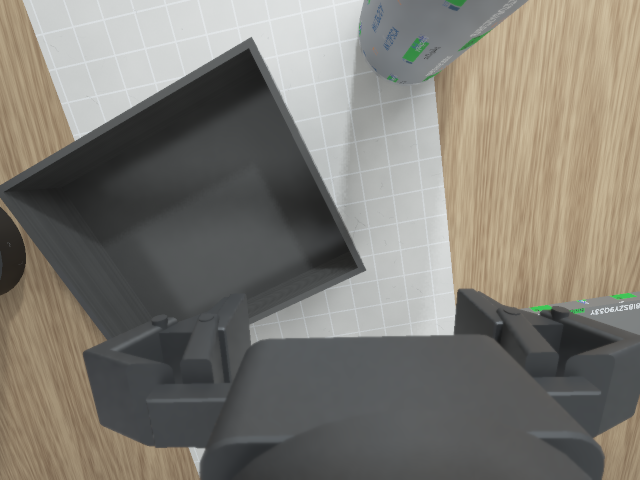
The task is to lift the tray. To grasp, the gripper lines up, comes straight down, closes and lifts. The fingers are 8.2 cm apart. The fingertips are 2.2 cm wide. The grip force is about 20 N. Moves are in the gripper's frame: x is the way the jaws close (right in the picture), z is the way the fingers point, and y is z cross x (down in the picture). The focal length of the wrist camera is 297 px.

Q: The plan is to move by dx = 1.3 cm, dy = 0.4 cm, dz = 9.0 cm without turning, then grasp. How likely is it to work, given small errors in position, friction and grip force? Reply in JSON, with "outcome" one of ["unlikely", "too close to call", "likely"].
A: {"outcome": "too close to call"}

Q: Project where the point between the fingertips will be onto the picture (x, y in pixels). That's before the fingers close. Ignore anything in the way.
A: (358, 259)
